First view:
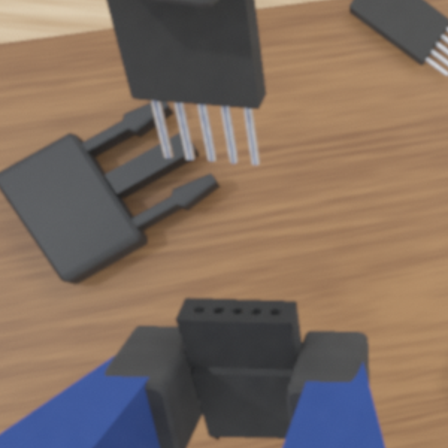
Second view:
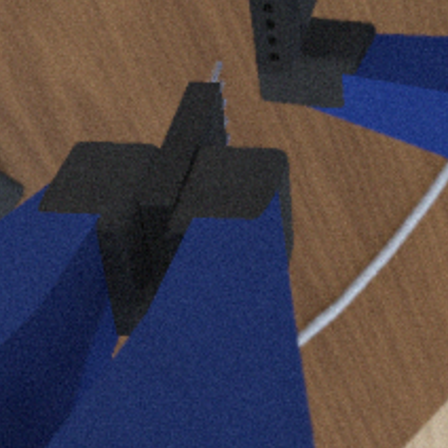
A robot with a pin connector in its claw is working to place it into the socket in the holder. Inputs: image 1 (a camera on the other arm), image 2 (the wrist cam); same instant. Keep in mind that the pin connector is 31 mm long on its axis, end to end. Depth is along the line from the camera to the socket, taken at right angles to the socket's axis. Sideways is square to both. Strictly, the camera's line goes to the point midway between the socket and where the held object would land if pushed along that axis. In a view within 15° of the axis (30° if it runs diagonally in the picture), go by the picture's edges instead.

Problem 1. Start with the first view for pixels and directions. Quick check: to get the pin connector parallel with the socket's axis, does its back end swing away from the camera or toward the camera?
away

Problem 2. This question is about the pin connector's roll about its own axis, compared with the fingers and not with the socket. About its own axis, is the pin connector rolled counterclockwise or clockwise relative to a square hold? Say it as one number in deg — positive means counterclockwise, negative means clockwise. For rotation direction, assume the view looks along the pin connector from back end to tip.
0

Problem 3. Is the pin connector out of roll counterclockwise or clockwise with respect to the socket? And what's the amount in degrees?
clockwise, 2 degrees

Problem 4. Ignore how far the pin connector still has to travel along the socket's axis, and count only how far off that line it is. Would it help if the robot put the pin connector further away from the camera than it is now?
No

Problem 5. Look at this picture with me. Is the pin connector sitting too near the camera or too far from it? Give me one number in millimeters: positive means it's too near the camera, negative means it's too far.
-1.8 mm
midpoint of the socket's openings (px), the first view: (237,310)
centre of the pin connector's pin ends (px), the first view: (212,159)
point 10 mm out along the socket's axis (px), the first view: (224,246)
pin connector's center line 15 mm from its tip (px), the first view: (186,23)
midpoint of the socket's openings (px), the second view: (269,25)
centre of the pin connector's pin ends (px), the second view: (222,101)
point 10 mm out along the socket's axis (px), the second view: (255,60)
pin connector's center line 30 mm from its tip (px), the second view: (167,251)
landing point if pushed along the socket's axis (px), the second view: (256,24)
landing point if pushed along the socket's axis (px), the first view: (240,301)
